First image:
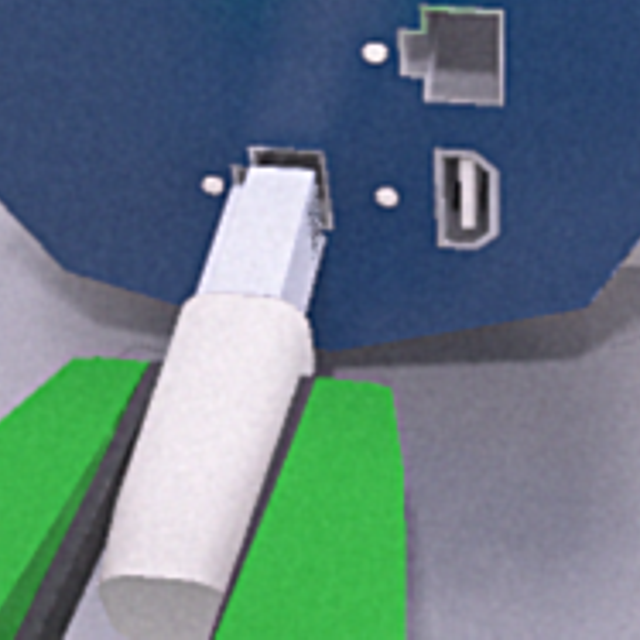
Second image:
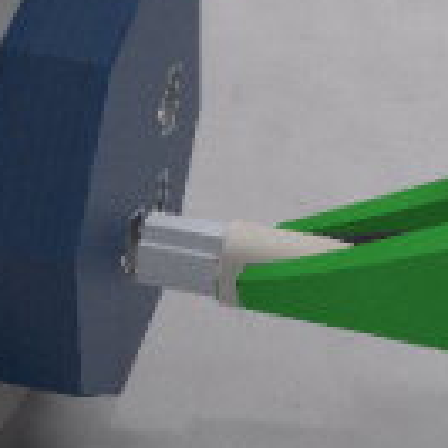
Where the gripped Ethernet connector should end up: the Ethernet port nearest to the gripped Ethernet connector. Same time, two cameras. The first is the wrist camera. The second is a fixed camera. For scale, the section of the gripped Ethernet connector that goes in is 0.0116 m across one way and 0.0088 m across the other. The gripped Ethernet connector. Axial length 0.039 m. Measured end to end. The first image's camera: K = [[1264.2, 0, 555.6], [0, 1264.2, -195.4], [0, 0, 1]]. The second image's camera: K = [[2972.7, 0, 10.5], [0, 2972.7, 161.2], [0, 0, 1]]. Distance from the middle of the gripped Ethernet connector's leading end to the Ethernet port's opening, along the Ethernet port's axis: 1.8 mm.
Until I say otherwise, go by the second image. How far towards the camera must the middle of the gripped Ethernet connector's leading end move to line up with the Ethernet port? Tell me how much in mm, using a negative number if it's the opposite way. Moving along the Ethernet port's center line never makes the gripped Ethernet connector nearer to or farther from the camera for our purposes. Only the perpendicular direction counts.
0.0
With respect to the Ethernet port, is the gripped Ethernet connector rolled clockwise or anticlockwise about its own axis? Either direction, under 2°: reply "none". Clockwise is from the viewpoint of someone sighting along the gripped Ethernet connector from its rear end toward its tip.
none
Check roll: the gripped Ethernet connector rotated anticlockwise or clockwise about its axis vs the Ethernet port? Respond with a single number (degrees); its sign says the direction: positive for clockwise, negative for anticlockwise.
0
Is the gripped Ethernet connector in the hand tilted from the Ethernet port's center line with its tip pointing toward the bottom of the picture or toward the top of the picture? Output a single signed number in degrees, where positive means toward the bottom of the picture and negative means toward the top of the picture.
0
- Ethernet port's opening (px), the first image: [292, 189]
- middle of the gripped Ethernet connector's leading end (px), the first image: [288, 202]
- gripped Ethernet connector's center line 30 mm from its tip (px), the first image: [205, 493]
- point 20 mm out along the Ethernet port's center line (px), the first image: [241, 364]
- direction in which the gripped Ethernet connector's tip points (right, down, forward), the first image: [0.06, -0.57, 0.82]
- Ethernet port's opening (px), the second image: [134, 244]
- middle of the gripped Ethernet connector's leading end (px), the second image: [143, 246]
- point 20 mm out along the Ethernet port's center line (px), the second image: [241, 264]
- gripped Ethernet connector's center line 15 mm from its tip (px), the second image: [224, 261]
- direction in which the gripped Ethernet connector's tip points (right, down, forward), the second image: [-0.95, -0.18, 0.26]
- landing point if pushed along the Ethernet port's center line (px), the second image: [134, 244]
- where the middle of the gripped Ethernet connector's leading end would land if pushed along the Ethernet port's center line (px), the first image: [292, 189]
